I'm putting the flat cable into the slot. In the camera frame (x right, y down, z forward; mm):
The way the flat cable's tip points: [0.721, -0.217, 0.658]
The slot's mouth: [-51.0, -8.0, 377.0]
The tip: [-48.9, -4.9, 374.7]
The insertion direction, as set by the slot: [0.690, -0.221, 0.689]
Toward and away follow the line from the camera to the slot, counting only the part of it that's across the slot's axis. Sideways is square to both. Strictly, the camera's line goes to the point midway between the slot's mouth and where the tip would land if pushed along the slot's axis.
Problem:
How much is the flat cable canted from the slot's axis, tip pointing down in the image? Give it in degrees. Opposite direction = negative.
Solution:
1
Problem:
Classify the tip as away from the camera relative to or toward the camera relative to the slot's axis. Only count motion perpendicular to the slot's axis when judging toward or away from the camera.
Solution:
Toward
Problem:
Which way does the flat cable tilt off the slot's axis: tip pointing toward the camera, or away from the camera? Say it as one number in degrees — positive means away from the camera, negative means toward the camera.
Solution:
-2
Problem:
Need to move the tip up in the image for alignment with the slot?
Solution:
Yes
